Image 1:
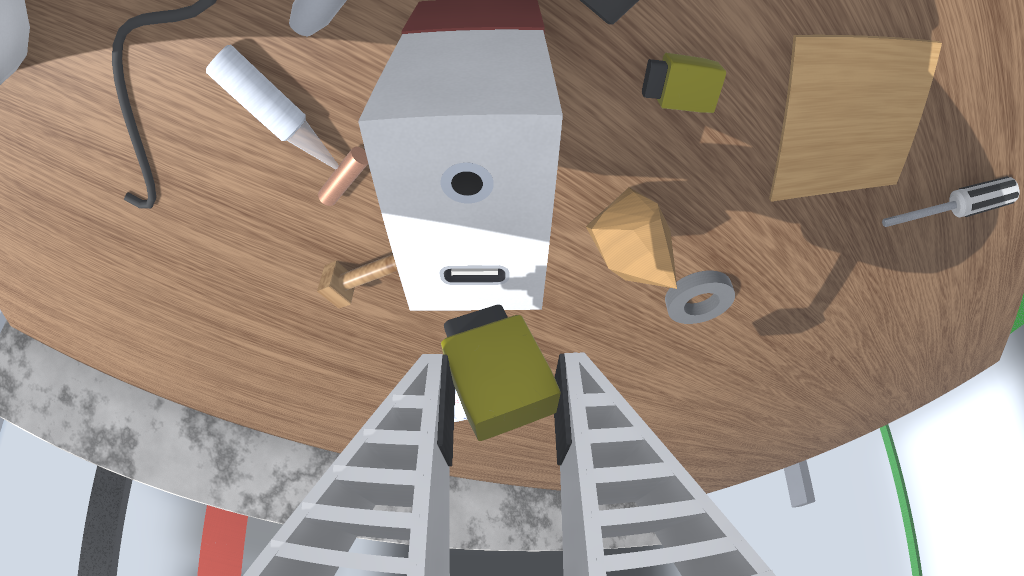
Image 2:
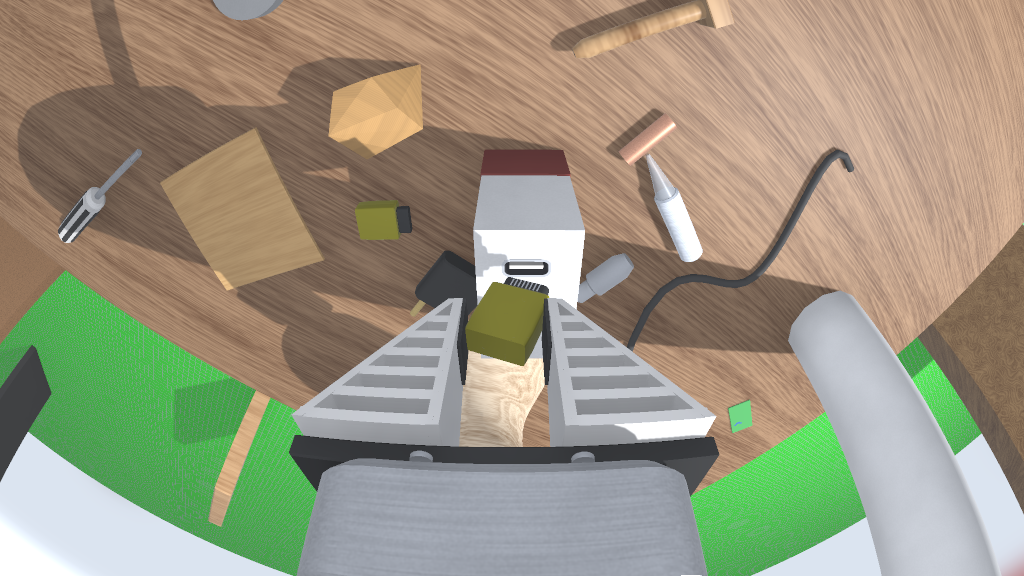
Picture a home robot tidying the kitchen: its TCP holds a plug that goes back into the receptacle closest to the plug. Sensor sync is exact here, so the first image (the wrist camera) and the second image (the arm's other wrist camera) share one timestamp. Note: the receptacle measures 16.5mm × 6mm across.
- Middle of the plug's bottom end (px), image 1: [473, 318]
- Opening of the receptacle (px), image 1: [474, 275]
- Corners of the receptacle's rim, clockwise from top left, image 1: [442, 268], [505, 268], [505, 282], [445, 282]
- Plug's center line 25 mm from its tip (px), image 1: [510, 400]
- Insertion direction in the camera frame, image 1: [-0.02, -0.80, 0.60]
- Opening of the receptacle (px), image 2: [526, 268]
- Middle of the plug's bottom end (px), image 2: [527, 286]
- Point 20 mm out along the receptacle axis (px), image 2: [528, 302]
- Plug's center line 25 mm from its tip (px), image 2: [500, 336]
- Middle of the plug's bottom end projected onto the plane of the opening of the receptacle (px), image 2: [526, 265]
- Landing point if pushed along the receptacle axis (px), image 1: [474, 278]
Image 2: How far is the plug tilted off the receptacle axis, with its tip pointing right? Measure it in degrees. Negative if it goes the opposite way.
21
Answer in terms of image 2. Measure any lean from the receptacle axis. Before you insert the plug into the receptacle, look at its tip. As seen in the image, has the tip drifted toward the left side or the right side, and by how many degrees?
The right side, 21 degrees
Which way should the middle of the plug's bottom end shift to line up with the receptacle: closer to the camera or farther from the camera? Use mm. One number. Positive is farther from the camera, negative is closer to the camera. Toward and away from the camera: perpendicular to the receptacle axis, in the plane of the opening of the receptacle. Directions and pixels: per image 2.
1.2
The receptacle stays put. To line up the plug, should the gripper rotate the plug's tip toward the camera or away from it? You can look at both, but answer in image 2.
Rotate the tip 3° away from the camera.
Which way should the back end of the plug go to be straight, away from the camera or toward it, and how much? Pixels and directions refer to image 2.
Toward the camera, 3 degrees.
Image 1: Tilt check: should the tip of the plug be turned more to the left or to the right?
right
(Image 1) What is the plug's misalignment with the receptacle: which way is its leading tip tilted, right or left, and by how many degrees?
Left, 21 degrees
